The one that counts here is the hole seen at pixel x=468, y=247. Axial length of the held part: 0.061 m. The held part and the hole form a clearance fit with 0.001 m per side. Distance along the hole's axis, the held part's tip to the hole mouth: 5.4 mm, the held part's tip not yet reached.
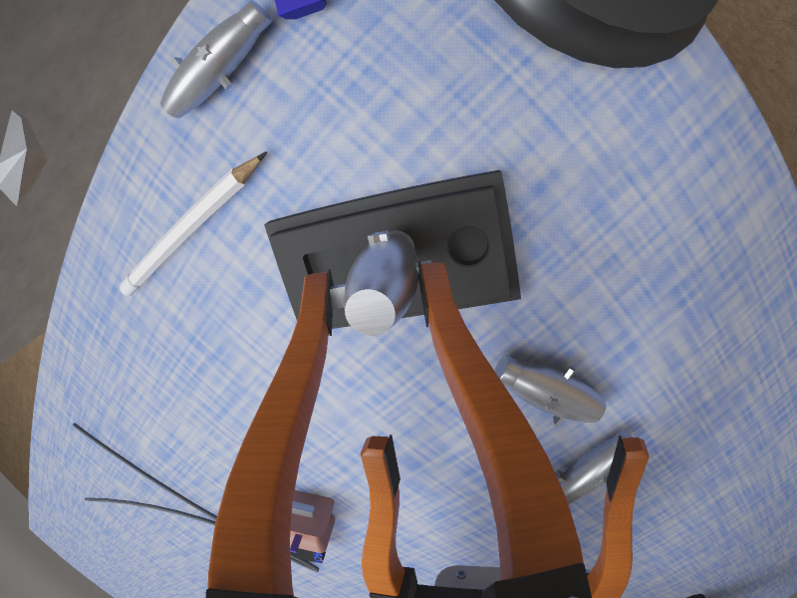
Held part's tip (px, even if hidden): (396, 247)
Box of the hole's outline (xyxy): [449, 227, 488, 265]
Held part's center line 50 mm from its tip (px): (376, 296)
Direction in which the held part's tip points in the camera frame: [0.11, -0.39, 0.91]
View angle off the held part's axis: 17 degrees
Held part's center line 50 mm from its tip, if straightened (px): (373, 300)
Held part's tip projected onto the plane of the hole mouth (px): (398, 243)
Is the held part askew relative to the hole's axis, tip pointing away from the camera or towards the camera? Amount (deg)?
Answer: Away, 1 degree
